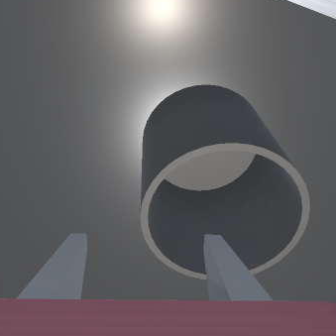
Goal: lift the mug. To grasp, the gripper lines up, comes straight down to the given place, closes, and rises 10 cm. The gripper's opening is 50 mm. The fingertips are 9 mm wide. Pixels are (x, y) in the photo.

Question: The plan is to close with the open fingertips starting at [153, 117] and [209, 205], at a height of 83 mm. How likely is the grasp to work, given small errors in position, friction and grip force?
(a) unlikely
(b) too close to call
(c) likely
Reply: a
